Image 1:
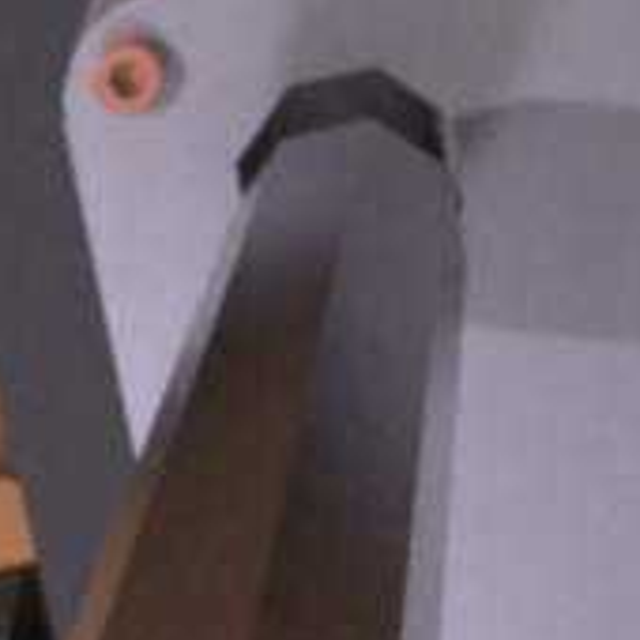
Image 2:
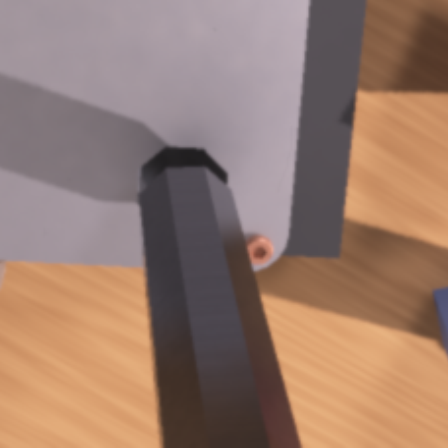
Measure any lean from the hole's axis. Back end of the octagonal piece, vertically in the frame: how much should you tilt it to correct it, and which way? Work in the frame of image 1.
2°, up
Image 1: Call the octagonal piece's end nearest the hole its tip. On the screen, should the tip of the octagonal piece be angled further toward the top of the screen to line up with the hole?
No
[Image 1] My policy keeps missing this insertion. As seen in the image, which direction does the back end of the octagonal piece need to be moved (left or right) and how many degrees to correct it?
Right, 6 degrees
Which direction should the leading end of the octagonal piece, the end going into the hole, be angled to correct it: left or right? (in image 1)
left
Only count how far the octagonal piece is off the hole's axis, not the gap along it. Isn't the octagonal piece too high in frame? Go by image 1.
No
